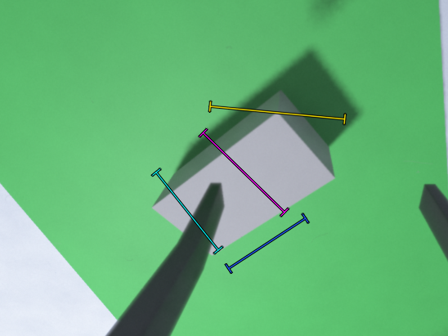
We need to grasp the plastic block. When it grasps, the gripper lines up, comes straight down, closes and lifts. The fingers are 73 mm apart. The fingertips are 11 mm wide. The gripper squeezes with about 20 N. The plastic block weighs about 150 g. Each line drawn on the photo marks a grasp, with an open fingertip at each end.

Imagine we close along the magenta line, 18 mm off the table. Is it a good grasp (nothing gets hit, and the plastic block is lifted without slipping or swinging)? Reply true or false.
true
